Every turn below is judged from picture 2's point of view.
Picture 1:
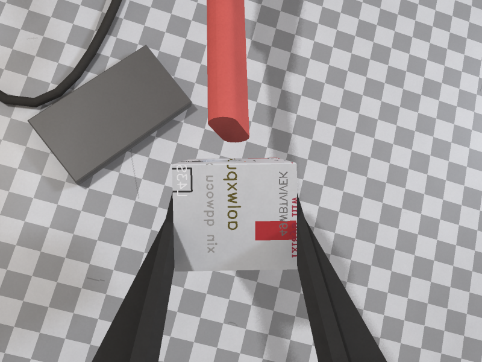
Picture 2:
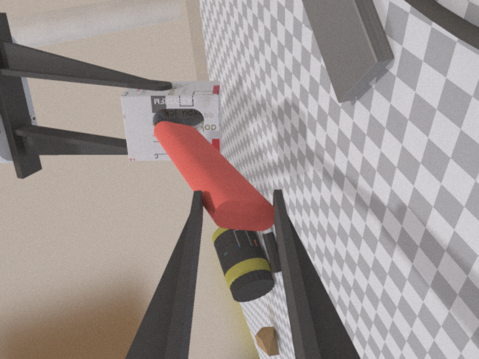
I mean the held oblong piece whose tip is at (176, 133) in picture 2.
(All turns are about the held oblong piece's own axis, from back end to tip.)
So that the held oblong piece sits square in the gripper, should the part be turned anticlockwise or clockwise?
Anticlockwise
